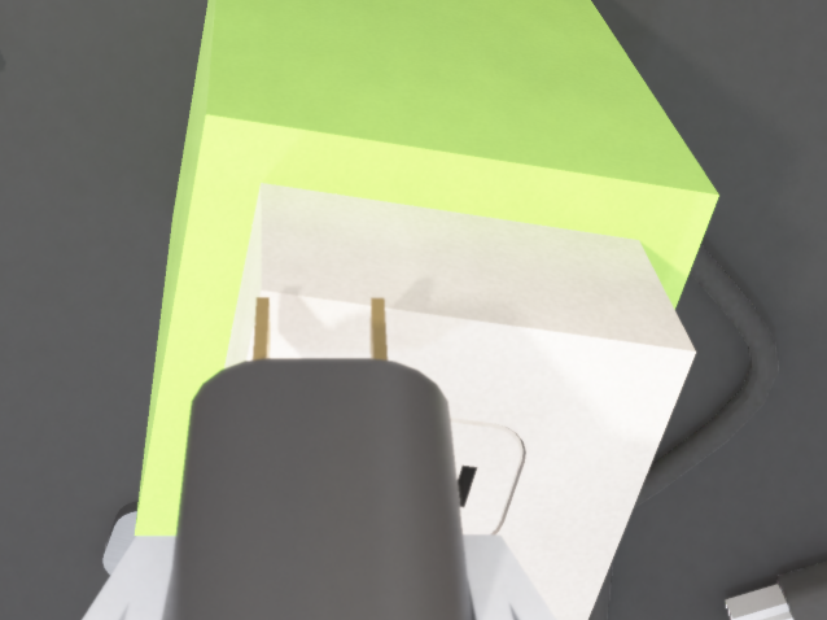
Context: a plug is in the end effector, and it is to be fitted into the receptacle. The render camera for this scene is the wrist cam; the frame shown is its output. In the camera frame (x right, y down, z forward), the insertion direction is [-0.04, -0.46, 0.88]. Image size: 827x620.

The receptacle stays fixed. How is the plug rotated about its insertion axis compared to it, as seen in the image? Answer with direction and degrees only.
counterclockwise 11 degrees
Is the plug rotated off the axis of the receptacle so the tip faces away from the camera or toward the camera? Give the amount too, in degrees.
toward, 8°
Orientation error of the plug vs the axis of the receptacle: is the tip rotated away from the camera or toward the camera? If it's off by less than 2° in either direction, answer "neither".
toward
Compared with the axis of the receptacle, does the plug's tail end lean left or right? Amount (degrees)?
left, 3°
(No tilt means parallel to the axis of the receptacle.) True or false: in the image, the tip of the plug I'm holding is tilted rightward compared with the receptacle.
True
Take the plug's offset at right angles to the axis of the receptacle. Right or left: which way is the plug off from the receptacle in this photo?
It's off to the left.
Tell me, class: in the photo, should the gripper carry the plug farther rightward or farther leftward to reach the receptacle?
It should carry it farther rightward.
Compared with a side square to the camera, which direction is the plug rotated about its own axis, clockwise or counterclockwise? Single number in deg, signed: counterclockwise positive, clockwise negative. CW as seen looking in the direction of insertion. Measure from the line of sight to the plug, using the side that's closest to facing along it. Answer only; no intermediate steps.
0
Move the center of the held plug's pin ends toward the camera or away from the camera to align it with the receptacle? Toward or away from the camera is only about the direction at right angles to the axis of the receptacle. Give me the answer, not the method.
away
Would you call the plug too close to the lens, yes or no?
Yes
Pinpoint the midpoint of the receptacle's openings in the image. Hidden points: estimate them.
(414, 480)
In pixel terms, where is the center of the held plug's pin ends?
(320, 316)
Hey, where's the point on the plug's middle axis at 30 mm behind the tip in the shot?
(319, 536)
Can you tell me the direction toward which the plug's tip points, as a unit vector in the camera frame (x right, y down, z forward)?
[0.01, -0.59, 0.81]
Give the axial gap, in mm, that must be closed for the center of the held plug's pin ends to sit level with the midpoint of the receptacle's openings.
5 mm
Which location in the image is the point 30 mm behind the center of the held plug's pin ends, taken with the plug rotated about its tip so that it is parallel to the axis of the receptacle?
(334, 503)
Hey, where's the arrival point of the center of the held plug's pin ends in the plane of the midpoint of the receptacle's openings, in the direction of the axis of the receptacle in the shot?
(318, 292)
